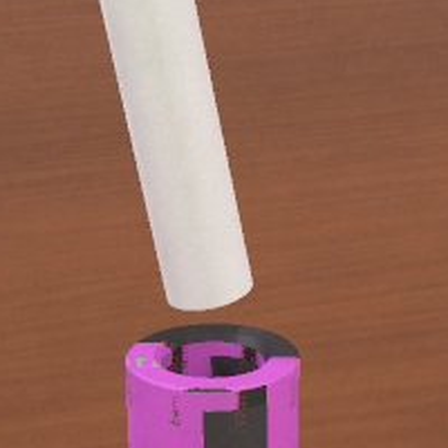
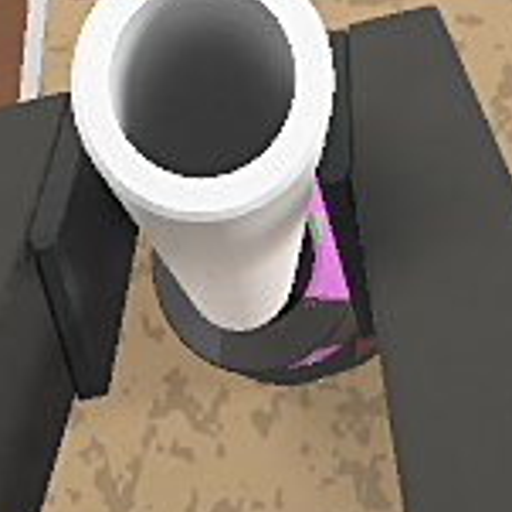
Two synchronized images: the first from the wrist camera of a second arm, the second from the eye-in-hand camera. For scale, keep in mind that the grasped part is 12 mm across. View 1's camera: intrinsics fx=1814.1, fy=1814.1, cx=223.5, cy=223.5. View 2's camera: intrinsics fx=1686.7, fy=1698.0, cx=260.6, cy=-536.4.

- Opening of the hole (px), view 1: (212, 354)
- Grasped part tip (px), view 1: (210, 290)
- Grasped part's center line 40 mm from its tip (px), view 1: (150, 13)
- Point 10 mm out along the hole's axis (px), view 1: (211, 286)
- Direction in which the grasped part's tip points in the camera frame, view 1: [0.19, 0.91, 0.36]
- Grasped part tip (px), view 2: (239, 269)
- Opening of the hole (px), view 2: (252, 255)
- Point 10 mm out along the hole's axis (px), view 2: (235, 254)
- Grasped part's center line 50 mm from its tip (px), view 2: (231, 227)
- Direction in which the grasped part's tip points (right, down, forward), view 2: [0.00, 0.48, 0.87]
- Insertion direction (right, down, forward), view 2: [0.18, 0.43, 0.88]
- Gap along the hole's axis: 9 mm
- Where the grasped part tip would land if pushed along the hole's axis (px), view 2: (254, 269)
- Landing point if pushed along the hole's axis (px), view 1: (210, 350)
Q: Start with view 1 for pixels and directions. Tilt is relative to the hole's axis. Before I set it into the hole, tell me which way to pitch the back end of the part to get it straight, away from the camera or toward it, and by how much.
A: Away from the camera by 3°
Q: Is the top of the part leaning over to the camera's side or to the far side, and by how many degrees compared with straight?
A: To the camera's side, 3 degrees.
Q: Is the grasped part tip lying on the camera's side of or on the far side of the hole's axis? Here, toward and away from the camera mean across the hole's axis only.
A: Far side
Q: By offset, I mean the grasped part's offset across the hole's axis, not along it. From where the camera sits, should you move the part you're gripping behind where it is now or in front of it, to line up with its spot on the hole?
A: In front
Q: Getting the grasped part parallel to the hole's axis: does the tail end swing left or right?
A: Right
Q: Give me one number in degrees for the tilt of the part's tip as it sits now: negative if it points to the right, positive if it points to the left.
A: -10°
